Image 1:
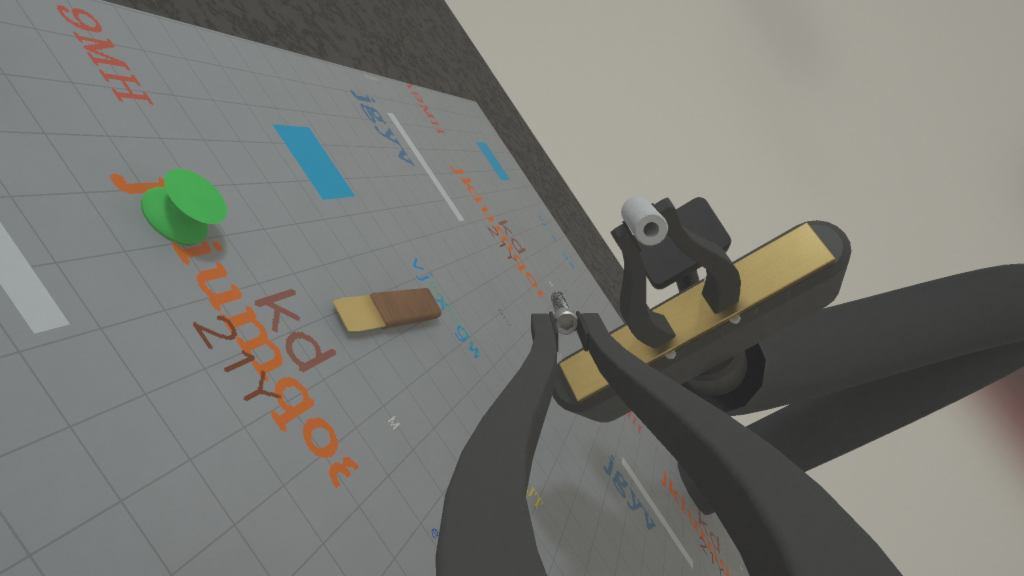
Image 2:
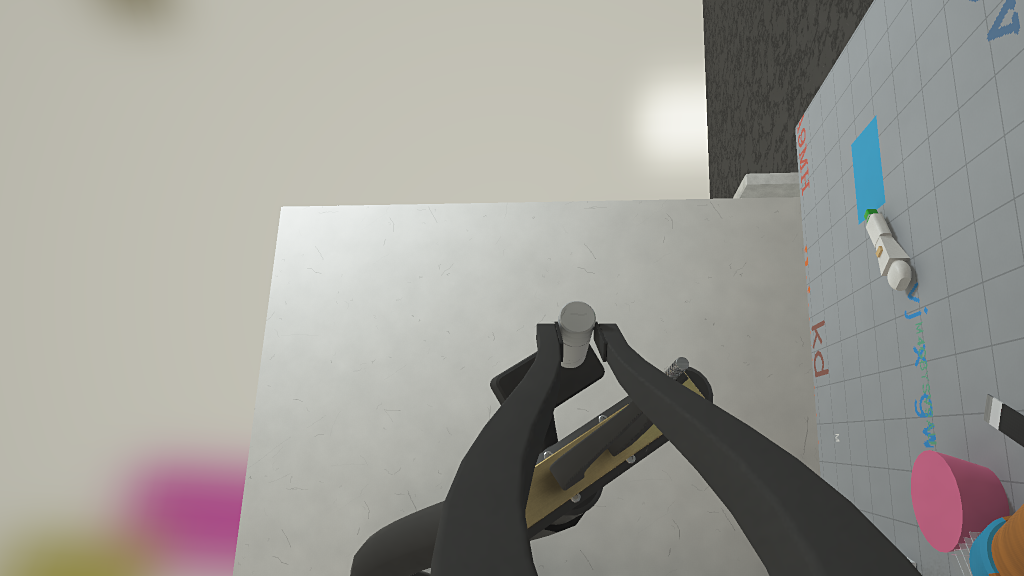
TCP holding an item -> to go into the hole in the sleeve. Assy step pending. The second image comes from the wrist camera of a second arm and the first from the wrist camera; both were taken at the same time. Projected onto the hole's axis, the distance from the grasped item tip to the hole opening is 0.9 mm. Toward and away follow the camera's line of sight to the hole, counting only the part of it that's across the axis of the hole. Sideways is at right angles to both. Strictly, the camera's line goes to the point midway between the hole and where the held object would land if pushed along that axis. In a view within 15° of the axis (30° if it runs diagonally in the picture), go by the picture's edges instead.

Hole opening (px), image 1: [651, 229]
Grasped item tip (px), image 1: [557, 297]
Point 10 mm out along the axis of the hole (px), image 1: [659, 239]
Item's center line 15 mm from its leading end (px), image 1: [562, 312]
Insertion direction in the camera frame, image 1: [0.01, -0.34, 0.94]
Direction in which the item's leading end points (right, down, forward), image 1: [-0.02, -0.26, 0.96]
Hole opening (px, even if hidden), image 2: [569, 353]
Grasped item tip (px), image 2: [682, 363]
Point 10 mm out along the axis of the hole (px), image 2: [566, 366]
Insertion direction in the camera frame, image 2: [0.00, -0.48, -0.88]
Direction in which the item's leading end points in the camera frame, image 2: [0.07, -0.43, -0.90]
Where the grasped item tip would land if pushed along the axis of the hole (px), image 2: [683, 361]
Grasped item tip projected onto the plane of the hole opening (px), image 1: [557, 296]
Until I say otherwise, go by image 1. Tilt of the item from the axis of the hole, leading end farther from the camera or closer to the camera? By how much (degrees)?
4° farther
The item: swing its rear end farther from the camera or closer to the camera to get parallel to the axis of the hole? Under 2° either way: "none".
Farther
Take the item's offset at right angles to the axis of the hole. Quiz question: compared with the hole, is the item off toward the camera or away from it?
Away from it
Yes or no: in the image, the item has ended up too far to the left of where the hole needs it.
Yes
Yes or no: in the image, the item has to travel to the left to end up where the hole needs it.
No
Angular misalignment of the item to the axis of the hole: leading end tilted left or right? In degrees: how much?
4° left
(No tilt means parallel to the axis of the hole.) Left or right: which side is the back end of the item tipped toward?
Right
